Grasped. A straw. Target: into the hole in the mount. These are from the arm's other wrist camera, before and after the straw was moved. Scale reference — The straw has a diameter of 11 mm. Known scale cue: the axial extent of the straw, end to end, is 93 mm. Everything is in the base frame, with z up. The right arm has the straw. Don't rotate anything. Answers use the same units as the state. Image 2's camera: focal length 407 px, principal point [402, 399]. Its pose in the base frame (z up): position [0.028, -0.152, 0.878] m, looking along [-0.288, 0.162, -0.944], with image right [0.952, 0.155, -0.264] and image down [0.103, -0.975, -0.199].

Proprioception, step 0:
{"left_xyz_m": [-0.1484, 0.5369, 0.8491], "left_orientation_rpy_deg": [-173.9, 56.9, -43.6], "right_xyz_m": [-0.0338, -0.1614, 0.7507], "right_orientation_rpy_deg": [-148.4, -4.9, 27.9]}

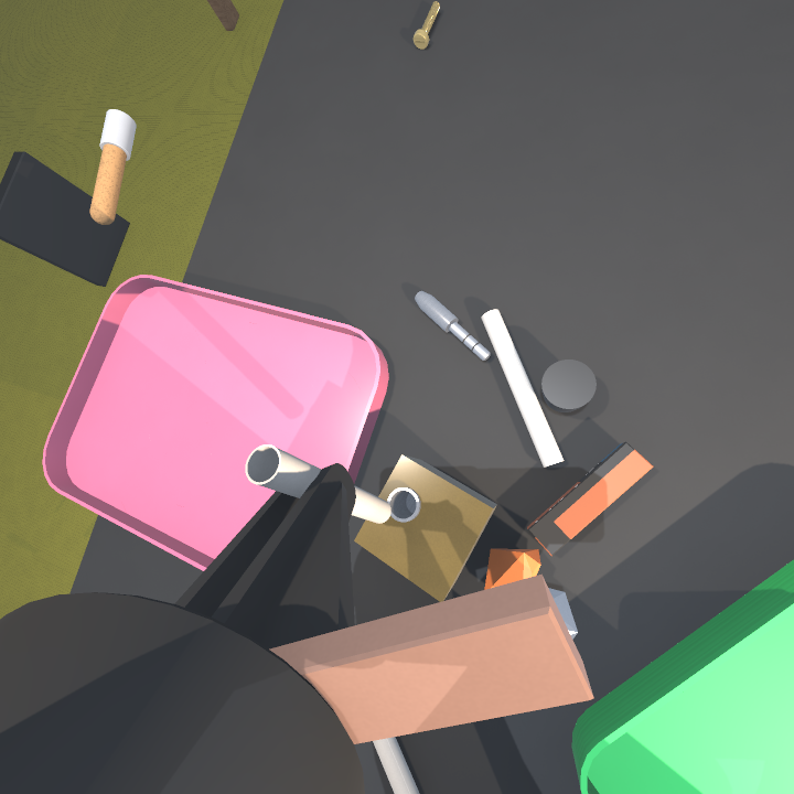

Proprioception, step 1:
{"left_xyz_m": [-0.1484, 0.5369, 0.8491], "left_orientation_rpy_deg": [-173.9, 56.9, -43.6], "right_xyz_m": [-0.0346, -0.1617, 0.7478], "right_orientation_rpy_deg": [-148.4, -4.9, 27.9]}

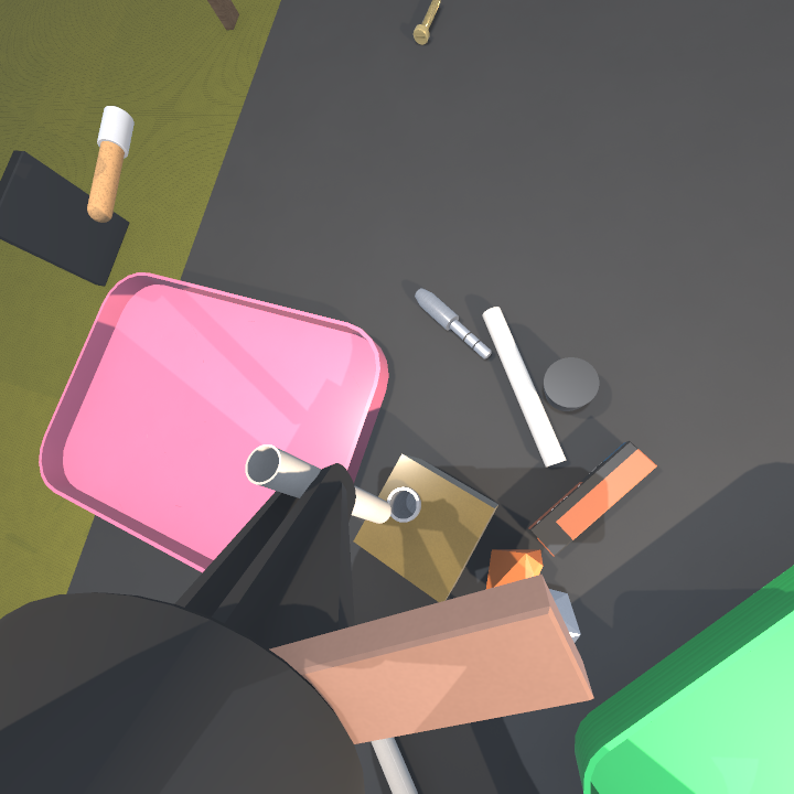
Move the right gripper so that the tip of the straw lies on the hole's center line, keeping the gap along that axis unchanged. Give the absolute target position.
[-0.0244, -0.1568, 0.7478]
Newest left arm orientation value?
[-173.9, 56.9, -43.6]
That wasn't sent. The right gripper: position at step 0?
[-0.0338, -0.1614, 0.7507]
